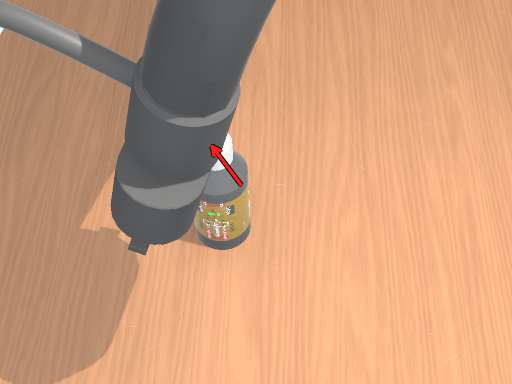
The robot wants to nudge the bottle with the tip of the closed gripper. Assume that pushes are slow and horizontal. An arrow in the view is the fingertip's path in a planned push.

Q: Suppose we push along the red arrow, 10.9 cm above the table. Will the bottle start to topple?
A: Yes.

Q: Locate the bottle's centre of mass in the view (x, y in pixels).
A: [219, 193]
